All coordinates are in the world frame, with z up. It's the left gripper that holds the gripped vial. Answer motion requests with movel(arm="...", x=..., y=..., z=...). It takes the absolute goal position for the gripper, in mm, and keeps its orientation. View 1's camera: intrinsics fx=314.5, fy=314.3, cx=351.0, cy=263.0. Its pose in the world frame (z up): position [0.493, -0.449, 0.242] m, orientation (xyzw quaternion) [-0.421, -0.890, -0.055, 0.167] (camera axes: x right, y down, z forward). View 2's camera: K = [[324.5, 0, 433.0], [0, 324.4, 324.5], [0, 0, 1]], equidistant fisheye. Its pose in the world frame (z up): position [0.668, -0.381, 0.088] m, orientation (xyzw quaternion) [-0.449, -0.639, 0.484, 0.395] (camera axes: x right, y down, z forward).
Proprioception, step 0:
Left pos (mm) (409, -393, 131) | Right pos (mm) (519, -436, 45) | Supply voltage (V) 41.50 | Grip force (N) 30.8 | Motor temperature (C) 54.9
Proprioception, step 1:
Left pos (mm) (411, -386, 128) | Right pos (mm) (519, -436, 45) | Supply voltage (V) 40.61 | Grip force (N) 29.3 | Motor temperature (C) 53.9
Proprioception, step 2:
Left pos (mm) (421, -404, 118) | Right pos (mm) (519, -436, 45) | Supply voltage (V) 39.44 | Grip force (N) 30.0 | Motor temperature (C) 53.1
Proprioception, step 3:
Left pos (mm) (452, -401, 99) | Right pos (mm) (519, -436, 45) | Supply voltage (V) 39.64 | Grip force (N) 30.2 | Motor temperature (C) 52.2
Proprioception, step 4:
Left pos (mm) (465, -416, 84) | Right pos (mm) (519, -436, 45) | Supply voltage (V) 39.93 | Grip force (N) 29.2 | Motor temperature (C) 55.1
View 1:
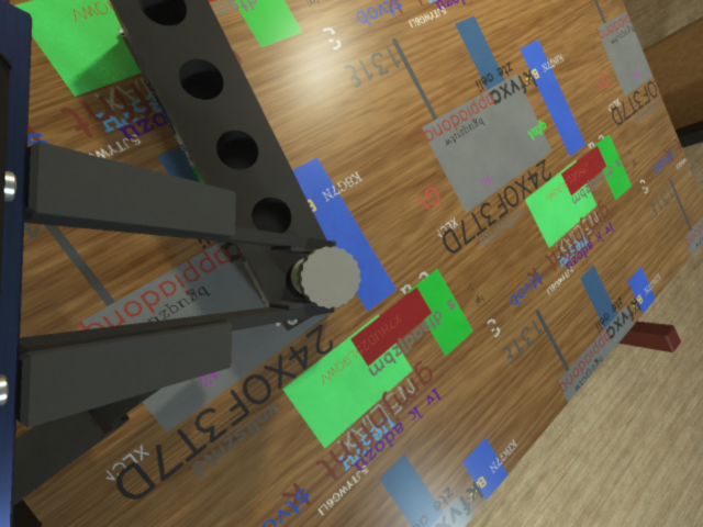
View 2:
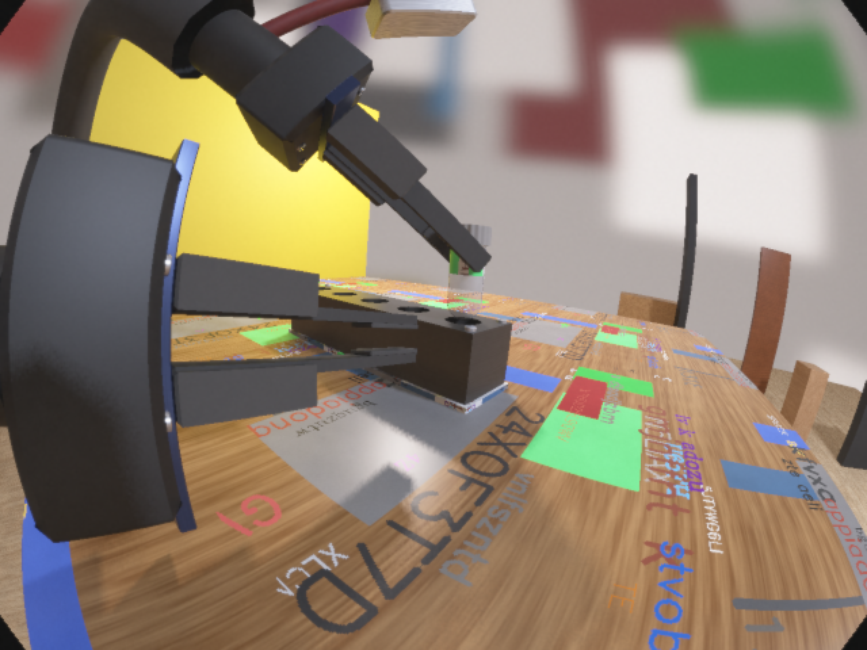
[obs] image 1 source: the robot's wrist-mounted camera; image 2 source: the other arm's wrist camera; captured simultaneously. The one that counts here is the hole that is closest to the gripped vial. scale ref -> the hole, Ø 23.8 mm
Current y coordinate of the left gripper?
-416
